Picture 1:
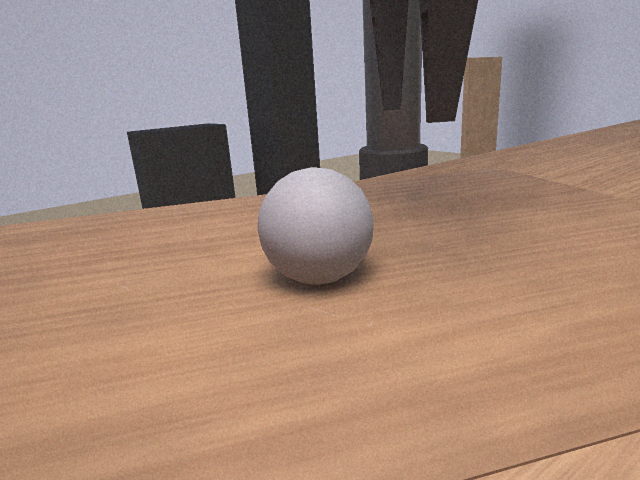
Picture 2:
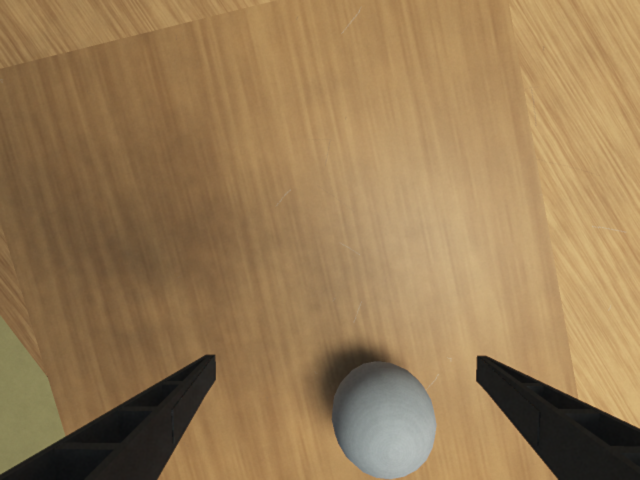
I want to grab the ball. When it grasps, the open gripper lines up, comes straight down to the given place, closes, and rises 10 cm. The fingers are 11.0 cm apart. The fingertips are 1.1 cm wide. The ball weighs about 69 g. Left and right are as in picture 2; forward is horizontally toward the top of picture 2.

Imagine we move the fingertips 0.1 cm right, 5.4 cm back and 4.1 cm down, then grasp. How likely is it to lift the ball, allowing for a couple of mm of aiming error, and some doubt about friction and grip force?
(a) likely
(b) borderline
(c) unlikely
b

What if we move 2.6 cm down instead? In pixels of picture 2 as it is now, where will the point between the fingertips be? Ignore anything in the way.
[341, 342]

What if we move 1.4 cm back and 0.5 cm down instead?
[344, 392]

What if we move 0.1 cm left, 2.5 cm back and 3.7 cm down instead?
[339, 378]

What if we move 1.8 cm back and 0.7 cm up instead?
[345, 417]
